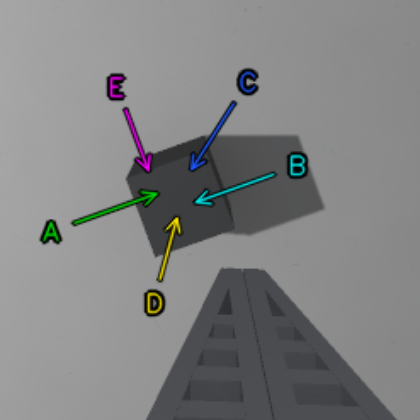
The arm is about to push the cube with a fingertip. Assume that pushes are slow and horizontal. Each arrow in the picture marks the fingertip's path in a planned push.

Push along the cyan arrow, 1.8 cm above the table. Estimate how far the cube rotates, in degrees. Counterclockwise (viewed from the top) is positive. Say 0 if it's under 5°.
-26
